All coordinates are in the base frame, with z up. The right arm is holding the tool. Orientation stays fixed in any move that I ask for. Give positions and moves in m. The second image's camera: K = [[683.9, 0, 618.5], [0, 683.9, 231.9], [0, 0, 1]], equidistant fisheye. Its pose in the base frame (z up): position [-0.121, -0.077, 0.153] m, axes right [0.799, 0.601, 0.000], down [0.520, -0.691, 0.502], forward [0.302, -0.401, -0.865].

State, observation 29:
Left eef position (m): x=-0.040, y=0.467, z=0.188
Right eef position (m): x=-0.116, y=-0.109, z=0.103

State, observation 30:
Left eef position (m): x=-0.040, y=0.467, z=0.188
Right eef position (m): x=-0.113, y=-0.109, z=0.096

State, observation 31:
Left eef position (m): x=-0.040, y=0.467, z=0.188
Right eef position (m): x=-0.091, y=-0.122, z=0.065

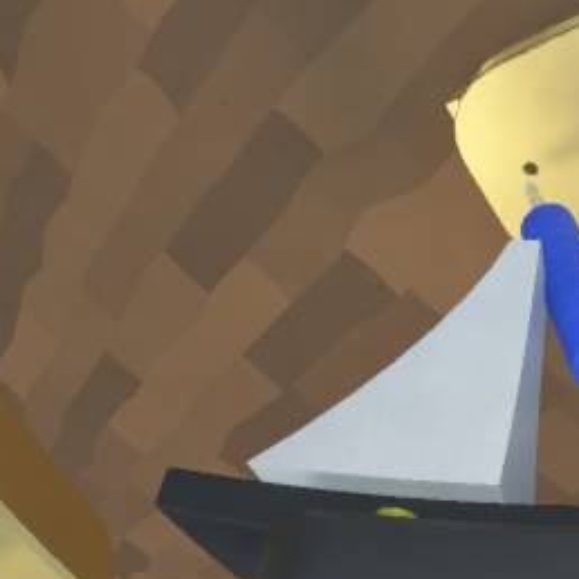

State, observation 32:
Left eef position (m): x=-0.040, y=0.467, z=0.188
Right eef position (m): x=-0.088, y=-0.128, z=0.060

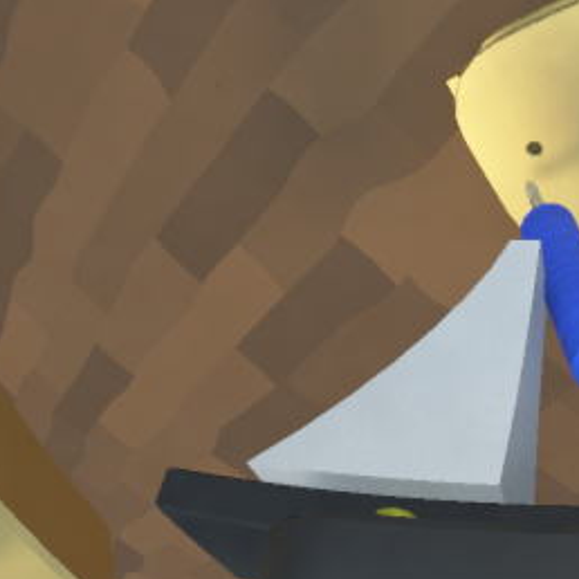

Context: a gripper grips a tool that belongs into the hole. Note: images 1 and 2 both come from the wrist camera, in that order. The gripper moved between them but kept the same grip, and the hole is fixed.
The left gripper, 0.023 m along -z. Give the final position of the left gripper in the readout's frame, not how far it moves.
x=-0.040, y=0.467, z=0.165
